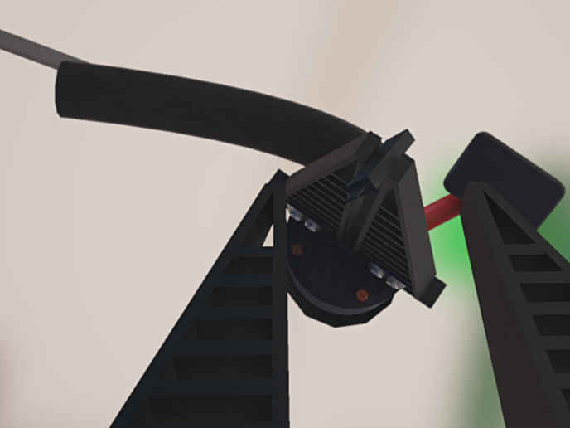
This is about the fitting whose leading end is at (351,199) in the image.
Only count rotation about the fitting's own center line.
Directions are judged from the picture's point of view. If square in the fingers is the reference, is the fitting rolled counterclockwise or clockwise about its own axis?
Clockwise
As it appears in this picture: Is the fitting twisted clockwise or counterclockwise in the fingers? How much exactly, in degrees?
25° clockwise
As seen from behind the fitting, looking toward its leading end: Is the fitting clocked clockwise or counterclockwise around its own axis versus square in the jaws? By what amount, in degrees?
25° counterclockwise
